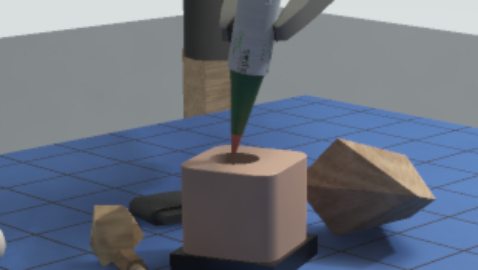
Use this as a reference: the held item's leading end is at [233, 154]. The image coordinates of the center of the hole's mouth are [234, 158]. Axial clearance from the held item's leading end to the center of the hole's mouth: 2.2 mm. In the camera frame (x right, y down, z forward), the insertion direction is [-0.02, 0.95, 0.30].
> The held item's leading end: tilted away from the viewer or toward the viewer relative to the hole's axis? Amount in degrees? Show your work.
If it were straight, the held item would be seen about 77° from end-on
It's seen about 73° from end-on
Its tail end leans 77 - 73 = 4° toward the viewer, so its leading end points away from the viewer
=> 4° away
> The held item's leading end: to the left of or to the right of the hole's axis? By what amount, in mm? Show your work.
Leading end at [233, 154], hole at [234, 158]
Gap along the axis ≈ 2.2 mm
Pushed straight in, it lands at [233, 159]
Its miss has a component of 1.1 px to the left
Scale that way ≈ 2.17 px/mm
Offset = 1.1 / 2.17 = 0.5 mm
=> 0.5 mm left
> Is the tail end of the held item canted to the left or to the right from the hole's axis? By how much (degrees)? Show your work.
Leading end at [233, 154]
50 mm back along its center line: [251, 49]
If it were straight, that would be at [231, 46]
The difference has a component of 19.1 px to the right
At about 2.23 px/mm, that's 19.1 / 2.23 = 8.6 mm
Its tail end leans asin(8.6 / 50) = 10° that way, so its leading end points to the left
=> 10° right
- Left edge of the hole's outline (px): [208, 158]
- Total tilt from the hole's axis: 11°
